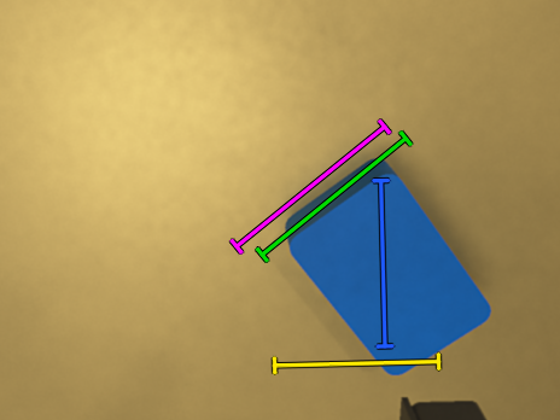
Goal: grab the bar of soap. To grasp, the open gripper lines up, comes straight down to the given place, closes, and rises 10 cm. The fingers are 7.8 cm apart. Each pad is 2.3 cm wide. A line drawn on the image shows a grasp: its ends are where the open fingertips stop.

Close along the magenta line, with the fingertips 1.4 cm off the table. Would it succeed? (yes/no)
no
